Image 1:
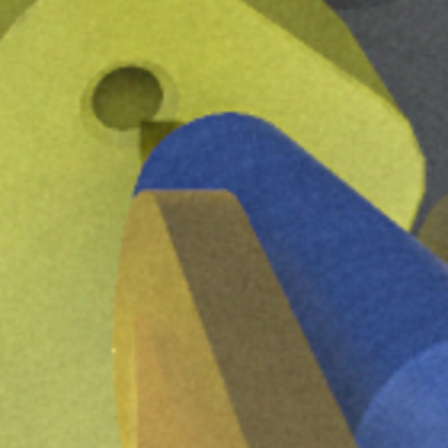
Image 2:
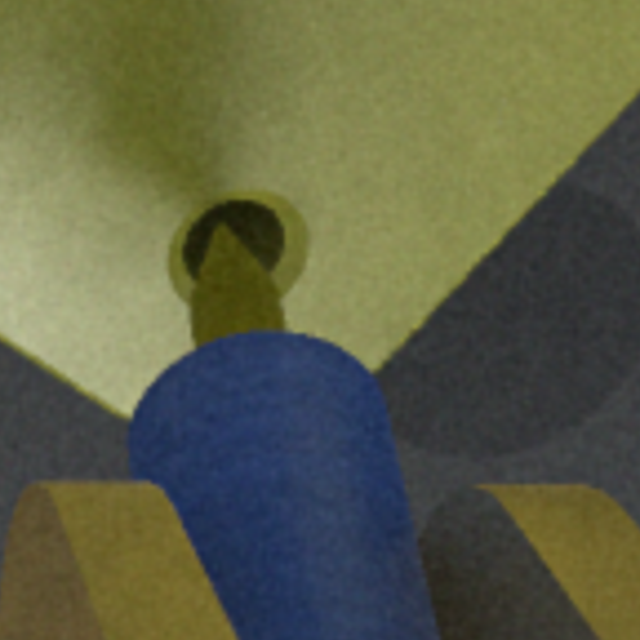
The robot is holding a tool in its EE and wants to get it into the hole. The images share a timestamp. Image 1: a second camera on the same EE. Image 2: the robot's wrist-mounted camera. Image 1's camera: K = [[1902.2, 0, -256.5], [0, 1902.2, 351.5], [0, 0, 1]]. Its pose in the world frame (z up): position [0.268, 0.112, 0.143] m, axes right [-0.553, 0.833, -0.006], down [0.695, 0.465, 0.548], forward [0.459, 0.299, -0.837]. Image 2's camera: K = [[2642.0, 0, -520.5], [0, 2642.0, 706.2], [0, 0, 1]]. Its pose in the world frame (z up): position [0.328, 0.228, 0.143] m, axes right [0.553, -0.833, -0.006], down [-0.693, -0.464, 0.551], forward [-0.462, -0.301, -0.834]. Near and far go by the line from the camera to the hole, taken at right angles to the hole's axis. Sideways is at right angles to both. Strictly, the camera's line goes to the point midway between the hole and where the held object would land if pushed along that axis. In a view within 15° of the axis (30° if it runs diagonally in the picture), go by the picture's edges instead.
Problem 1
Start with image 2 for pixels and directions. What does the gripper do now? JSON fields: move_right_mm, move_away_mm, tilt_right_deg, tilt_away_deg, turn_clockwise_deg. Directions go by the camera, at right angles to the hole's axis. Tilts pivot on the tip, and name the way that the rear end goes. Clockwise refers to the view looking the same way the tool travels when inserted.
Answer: {"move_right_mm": 0.1, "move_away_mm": 1.8, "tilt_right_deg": 11, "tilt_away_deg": -5, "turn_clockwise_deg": 0}
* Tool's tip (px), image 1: (142, 123)
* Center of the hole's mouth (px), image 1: (129, 104)
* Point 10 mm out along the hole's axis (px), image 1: (153, 170)
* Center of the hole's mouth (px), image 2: (238, 254)
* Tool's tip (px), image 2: (221, 230)
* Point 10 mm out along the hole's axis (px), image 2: (287, 341)
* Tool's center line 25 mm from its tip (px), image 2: (275, 551)
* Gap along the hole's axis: 0.2 mm
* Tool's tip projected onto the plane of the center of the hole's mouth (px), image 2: (220, 228)
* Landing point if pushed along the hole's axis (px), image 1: (142, 122)
